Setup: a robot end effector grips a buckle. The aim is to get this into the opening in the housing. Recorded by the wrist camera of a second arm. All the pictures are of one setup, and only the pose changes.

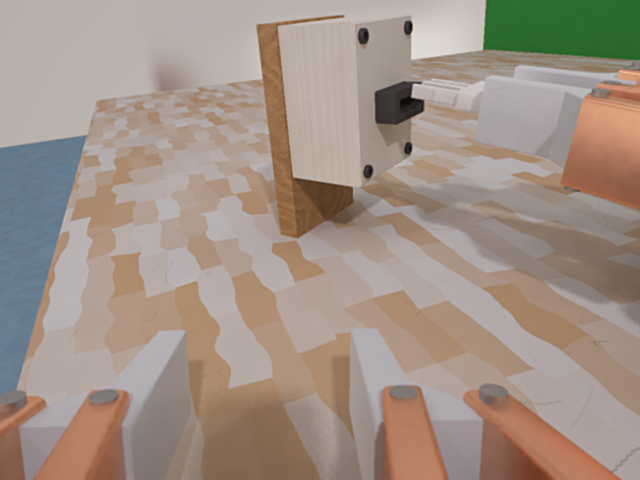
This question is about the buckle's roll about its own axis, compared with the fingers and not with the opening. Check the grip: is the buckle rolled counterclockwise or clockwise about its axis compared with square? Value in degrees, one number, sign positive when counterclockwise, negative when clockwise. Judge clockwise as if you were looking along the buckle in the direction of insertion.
0

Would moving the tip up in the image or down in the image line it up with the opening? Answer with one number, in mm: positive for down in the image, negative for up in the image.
6

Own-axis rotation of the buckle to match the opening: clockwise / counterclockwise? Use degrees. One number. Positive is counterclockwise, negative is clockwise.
1

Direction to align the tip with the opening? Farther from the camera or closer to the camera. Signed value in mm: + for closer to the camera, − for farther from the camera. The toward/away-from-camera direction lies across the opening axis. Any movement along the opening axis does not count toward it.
-5

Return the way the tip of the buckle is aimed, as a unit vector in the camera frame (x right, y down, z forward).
[-0.78, -0.31, 0.55]

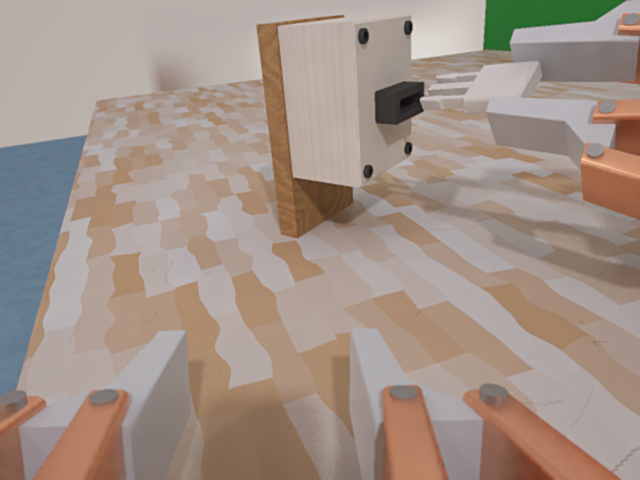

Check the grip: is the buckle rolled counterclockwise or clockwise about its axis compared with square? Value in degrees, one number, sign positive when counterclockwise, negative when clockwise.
-18

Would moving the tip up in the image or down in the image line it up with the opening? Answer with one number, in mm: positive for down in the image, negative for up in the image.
4

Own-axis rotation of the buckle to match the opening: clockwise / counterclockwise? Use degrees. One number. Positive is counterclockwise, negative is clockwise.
-25

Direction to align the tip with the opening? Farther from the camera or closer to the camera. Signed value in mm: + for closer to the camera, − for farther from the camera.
3

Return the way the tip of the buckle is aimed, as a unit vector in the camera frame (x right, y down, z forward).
[-0.74, -0.13, 0.67]

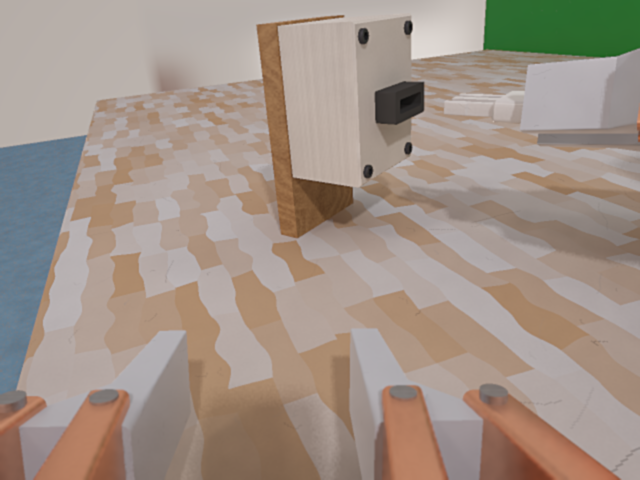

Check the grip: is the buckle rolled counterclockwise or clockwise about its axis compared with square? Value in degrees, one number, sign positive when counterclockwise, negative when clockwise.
23

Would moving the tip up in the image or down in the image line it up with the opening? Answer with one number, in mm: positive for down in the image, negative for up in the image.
0

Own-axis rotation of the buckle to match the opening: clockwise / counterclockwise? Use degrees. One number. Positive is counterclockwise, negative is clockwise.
0

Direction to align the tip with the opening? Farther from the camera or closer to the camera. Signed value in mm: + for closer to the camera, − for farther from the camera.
0

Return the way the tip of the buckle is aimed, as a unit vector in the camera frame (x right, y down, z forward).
[-0.80, -0.19, 0.57]

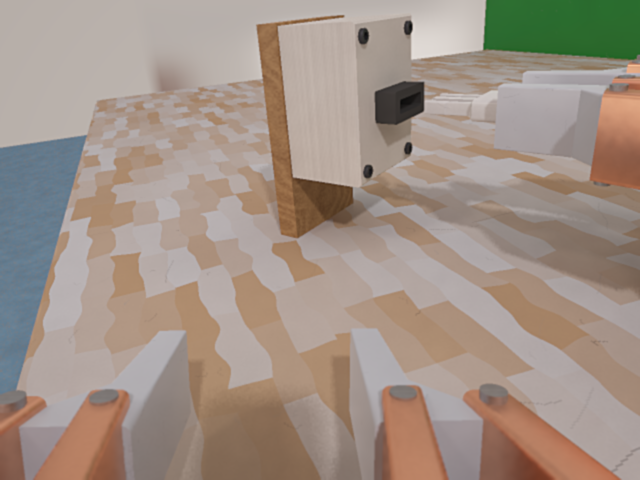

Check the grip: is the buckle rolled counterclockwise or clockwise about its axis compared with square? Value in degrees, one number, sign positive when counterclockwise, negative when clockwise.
0

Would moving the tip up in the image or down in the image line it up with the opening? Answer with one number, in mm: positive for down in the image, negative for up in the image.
0

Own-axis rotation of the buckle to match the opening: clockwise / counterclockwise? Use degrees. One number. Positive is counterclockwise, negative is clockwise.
0

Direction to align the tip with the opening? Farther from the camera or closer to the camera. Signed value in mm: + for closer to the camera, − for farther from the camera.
0

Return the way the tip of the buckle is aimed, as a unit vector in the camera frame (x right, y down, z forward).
[-0.80, -0.19, 0.57]

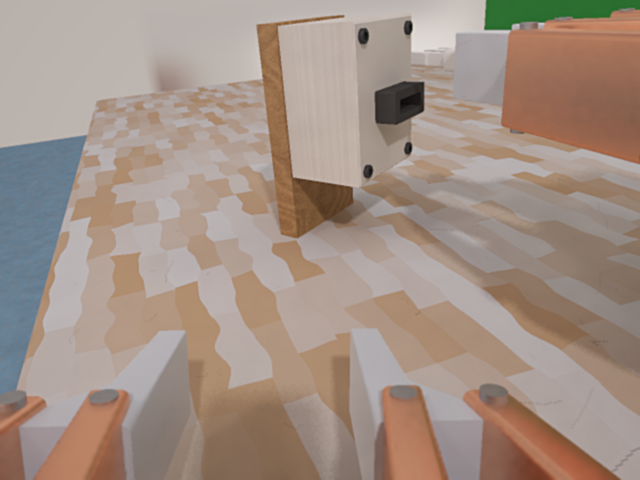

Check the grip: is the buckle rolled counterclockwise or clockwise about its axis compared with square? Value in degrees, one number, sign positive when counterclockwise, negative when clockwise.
0

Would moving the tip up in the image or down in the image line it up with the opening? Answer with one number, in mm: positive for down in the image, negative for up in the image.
18

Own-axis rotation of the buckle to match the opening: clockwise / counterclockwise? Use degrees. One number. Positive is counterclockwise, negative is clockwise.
0

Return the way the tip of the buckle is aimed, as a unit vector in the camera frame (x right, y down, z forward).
[-0.55, -0.31, 0.78]

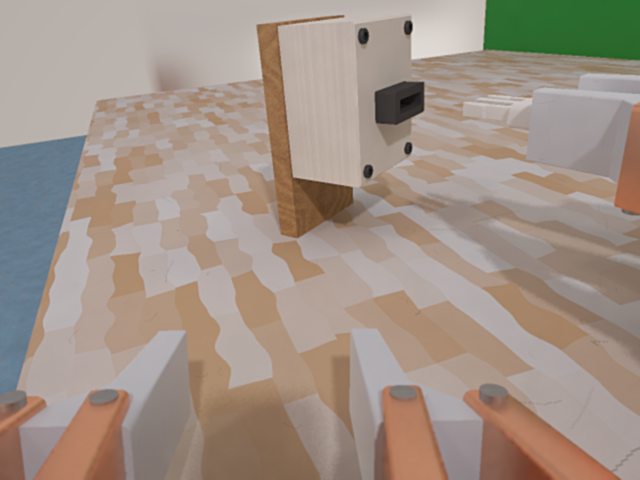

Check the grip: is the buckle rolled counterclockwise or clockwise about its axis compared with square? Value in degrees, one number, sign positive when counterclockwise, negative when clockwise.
0

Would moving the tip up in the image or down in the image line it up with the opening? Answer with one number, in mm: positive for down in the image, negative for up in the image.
0

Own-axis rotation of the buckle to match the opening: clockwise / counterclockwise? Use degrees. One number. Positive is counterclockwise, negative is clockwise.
0

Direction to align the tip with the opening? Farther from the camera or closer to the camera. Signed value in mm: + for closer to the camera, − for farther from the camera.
-6

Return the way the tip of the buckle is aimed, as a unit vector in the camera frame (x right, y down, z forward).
[-0.63, -0.28, 0.73]

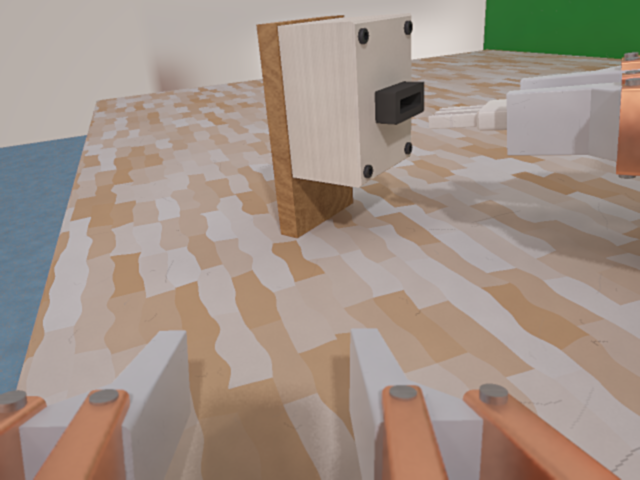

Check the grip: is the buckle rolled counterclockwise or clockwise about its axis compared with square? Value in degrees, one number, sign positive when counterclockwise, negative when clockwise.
0

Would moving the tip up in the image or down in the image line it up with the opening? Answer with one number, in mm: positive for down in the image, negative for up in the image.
-6

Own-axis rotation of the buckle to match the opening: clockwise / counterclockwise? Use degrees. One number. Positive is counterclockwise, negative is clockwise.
0

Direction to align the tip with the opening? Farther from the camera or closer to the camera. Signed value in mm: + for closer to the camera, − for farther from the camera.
1

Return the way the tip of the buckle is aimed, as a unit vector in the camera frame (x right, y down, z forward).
[-0.86, -0.06, 0.51]
